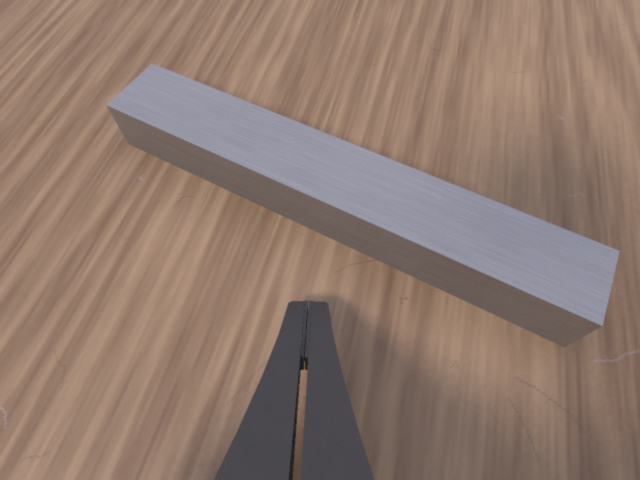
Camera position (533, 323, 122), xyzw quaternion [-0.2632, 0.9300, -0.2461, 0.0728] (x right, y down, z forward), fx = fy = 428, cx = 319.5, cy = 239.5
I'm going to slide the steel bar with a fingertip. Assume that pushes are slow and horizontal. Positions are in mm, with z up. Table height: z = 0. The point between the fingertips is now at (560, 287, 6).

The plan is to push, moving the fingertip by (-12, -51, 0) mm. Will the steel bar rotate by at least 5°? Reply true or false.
true
